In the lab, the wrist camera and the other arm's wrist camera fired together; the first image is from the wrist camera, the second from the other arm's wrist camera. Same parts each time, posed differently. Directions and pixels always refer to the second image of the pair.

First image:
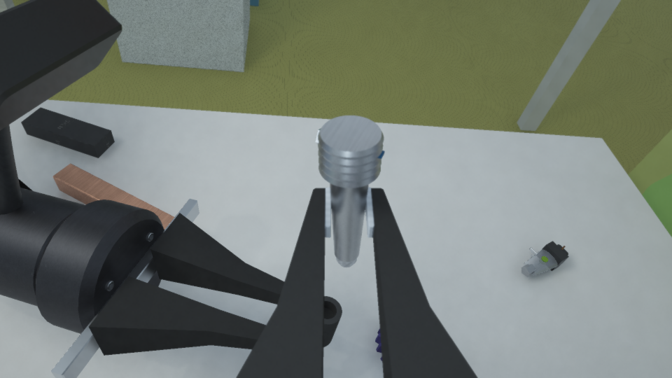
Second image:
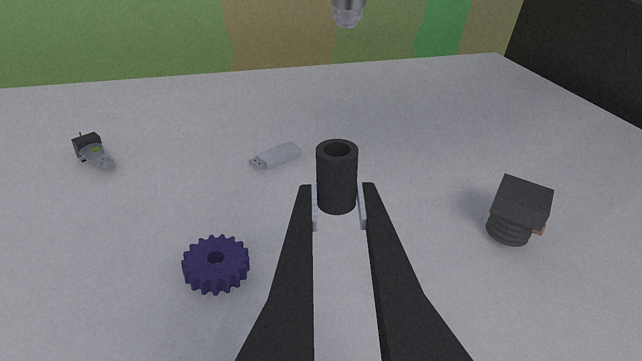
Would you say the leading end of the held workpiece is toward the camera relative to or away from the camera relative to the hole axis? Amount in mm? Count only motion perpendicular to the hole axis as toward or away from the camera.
1 mm away
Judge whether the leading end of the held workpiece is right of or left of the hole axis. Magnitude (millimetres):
2 mm right
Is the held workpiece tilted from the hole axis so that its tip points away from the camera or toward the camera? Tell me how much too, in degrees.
10.6° away
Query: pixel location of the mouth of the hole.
(336, 149)
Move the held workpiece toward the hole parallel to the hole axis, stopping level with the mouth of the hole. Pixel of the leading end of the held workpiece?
(344, 147)
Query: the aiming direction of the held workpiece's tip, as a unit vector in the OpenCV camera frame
[-0.03, 0.69, 0.73]

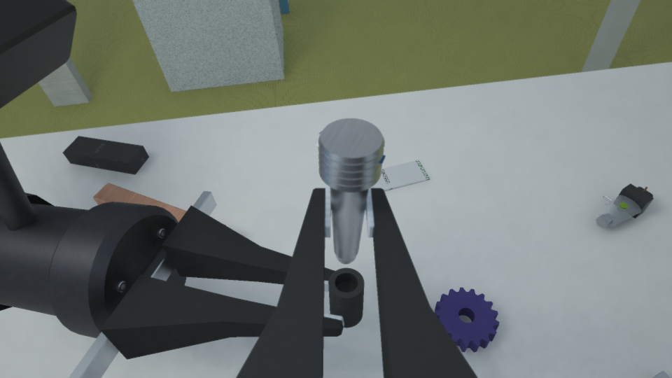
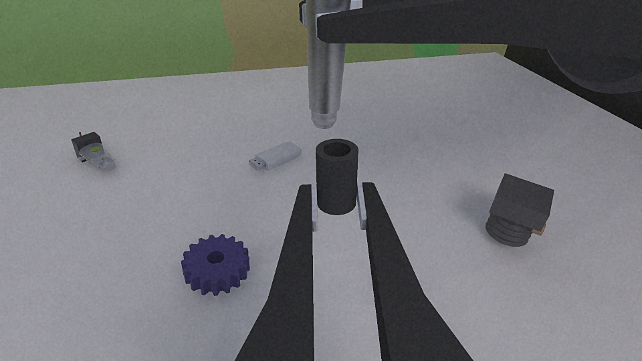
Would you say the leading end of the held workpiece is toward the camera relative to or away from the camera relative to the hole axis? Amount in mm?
2 mm toward
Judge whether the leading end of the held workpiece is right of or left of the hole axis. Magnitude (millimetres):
4 mm left
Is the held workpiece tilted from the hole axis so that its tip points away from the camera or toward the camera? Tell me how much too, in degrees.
2.5° toward
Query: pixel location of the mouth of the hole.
(336, 149)
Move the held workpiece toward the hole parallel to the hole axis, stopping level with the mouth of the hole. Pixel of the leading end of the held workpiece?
(324, 151)
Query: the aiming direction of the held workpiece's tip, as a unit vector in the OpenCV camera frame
[-0.02, 0.83, 0.55]

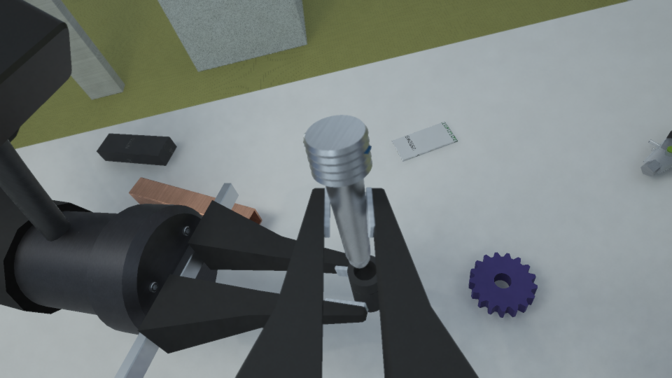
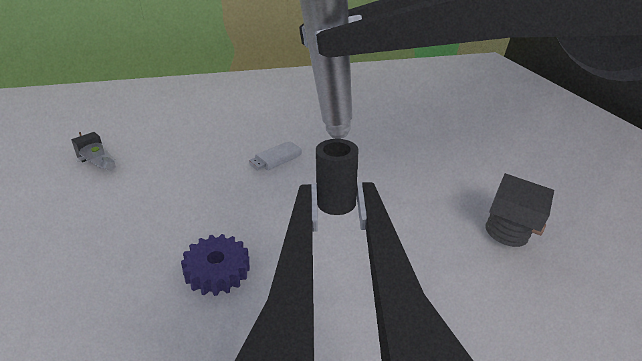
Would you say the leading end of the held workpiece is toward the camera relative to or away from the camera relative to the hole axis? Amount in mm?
1 mm toward
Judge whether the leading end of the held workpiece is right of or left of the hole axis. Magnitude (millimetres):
1 mm right
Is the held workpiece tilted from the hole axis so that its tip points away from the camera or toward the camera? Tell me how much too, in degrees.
2.4° away
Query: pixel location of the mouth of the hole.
(336, 149)
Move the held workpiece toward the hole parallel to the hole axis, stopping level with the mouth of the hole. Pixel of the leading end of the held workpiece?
(338, 151)
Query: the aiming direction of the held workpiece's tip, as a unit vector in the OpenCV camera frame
[0.13, 0.78, 0.61]

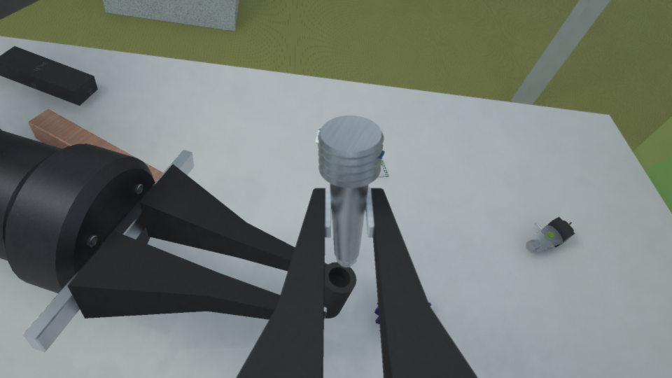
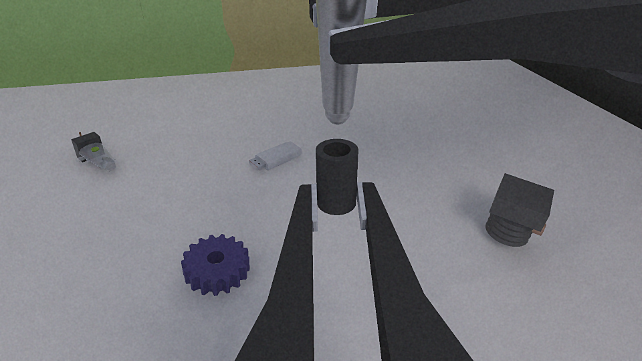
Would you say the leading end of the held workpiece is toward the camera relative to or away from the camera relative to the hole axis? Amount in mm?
0 mm
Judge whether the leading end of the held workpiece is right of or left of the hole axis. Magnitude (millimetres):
0 mm
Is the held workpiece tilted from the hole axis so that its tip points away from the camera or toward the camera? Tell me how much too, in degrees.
15.0° away
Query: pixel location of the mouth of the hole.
(336, 149)
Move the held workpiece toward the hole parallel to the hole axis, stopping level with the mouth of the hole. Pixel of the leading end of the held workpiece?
(337, 150)
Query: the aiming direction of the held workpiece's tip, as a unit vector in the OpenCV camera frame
[0.02, 0.63, 0.78]

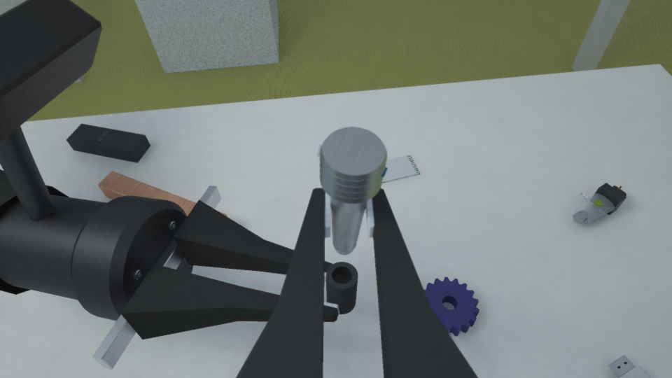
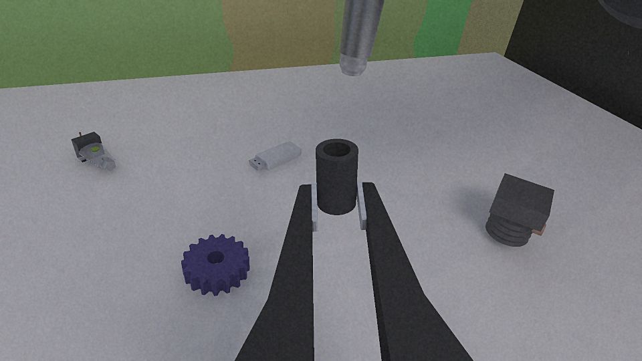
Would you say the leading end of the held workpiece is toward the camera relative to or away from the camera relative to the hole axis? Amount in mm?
2 mm away
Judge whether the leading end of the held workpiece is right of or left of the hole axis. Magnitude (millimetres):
4 mm right
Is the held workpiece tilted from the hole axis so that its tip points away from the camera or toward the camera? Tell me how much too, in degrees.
4.4° toward
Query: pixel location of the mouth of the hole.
(336, 149)
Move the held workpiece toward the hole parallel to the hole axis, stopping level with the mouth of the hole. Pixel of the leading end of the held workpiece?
(349, 147)
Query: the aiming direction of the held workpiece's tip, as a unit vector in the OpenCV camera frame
[-0.13, 0.84, 0.53]

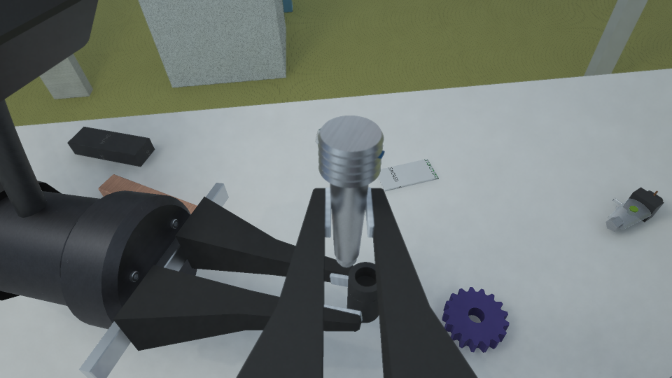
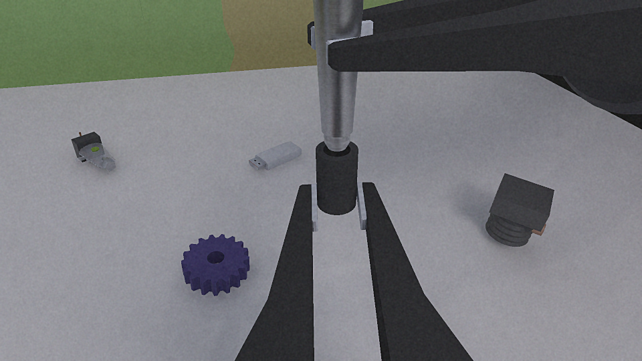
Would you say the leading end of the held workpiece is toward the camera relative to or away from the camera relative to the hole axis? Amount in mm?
9 mm toward
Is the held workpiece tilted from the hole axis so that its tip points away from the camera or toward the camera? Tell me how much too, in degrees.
0.0°
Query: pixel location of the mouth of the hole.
(336, 149)
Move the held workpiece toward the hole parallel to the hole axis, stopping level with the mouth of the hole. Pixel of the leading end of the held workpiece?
(336, 163)
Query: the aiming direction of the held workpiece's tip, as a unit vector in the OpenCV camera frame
[0.02, 0.81, 0.59]
